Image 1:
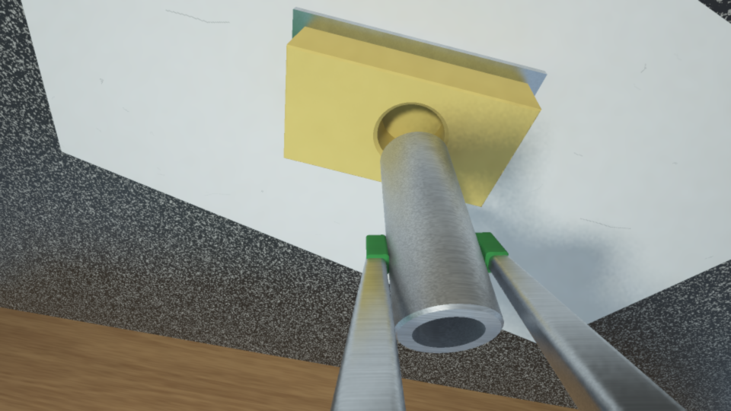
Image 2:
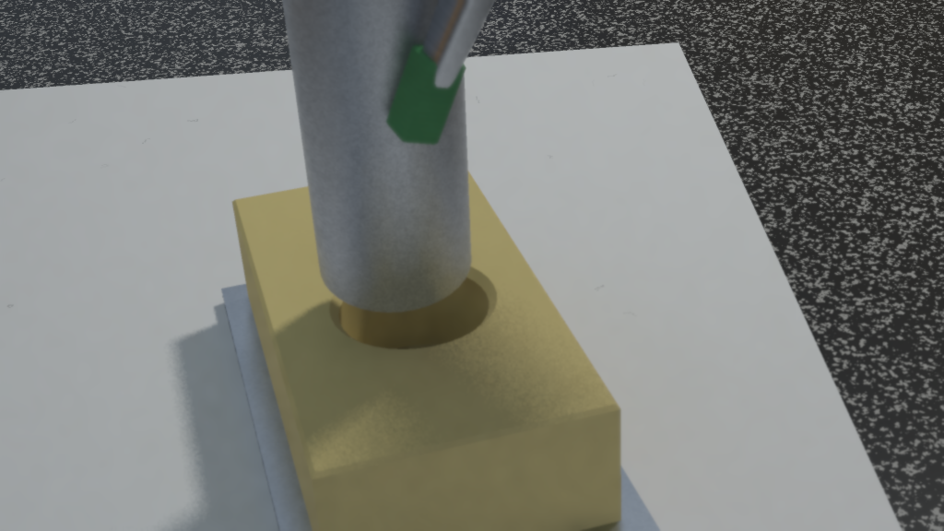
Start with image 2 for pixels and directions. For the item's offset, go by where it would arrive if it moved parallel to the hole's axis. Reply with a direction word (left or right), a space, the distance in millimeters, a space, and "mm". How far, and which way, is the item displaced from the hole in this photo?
left 3.2 mm
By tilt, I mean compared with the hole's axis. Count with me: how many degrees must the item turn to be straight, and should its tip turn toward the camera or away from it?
9.9 degrees, toward the camera.
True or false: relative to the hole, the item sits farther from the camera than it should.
False
